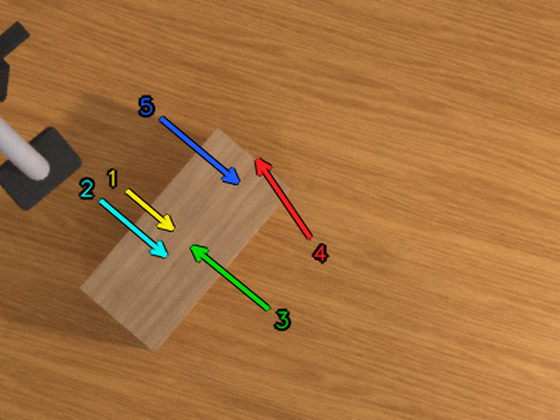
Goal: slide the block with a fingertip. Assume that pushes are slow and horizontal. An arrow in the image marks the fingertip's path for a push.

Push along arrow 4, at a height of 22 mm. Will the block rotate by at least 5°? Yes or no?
Yes
